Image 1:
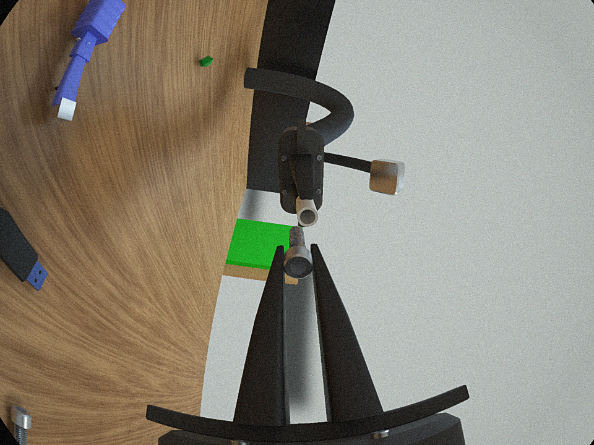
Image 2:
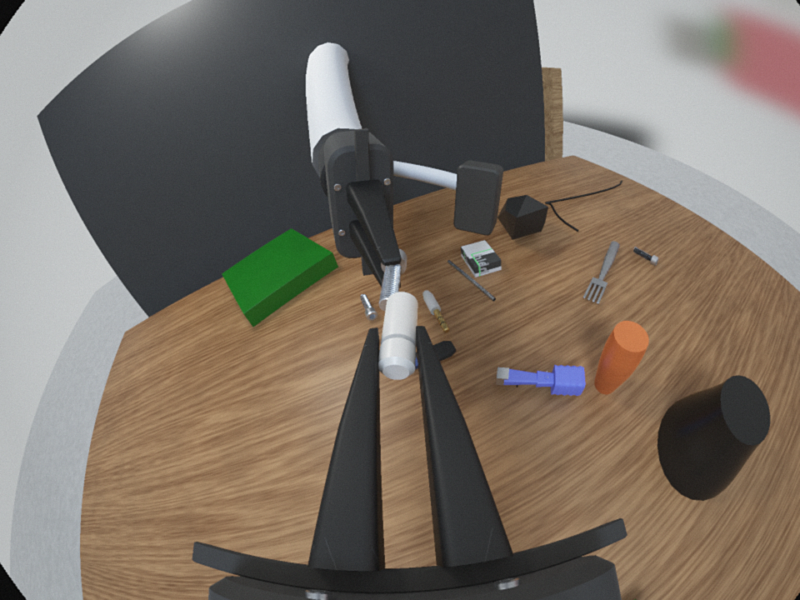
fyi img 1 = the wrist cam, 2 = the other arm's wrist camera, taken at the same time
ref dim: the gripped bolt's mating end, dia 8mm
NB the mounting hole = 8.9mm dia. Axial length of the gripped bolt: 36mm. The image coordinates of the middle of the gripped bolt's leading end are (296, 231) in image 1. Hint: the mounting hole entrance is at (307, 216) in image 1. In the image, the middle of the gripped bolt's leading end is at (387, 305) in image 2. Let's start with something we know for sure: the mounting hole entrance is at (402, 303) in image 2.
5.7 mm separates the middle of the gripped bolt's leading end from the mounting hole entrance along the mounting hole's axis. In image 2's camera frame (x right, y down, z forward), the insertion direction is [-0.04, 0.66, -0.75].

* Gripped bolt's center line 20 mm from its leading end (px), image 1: (297, 249)
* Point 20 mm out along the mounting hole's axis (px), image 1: (310, 231)
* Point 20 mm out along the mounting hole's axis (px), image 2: (405, 272)
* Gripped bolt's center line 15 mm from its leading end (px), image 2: (391, 283)
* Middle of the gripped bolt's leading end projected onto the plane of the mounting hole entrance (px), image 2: (386, 315)
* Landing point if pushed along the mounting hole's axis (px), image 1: (296, 227)
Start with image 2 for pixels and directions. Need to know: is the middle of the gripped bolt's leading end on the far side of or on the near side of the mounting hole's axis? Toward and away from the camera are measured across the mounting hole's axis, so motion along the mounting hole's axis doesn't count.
Far side
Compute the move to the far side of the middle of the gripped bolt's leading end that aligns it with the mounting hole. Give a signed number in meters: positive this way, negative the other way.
-0.0073
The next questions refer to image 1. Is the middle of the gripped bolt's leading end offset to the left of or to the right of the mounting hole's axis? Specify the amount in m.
0.0072 m left
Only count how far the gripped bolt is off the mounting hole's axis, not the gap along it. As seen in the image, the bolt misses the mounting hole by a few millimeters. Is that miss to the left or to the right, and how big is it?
To the left, 7.2 mm
